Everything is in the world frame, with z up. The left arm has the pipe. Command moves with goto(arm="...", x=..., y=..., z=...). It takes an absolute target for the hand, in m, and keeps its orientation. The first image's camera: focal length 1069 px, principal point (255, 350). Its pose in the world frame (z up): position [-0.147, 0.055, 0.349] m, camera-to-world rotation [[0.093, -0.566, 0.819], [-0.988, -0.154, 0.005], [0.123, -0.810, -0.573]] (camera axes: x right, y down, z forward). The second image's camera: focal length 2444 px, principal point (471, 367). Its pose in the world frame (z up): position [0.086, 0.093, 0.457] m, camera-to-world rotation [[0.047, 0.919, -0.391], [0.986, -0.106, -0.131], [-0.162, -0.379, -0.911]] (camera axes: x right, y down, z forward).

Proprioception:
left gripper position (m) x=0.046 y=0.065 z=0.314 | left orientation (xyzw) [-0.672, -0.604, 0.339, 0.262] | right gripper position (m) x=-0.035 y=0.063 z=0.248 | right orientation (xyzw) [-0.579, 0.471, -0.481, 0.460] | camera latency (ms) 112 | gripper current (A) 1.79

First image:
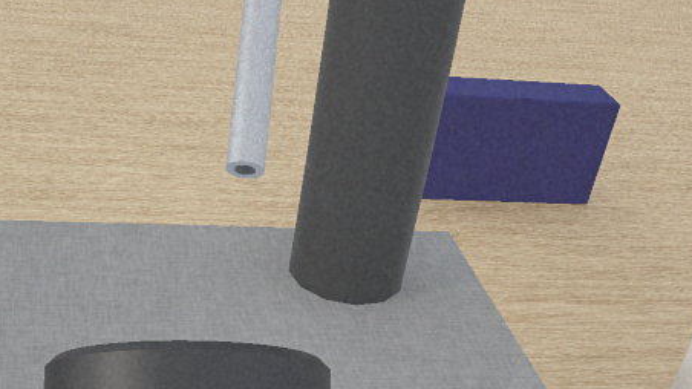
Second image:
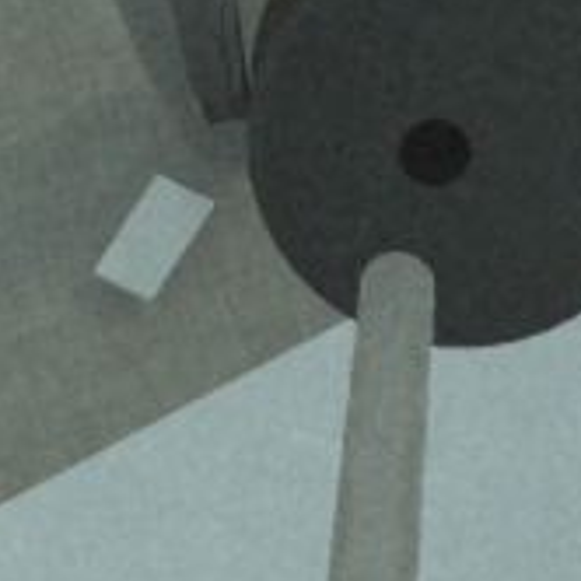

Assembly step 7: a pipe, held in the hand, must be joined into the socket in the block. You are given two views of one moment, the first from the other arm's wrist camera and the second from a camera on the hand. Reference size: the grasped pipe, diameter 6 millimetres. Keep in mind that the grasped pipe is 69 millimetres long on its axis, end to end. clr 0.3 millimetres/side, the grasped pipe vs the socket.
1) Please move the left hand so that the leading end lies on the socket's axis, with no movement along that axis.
goto(arm="left", x=0.044, y=0.070, z=0.315)
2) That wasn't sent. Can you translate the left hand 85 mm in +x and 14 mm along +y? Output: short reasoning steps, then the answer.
Now at x=0.046 y=0.065 z=0.314
Move by x=0.085 y=0.014 z=0.000
x: 0.046 + 0.085 = 0.131
y: 0.065 + 0.014 = 0.079
z: 0.314 + 0.000 = 0.314
=> goto(arm="left", x=0.131, y=0.079, z=0.314)
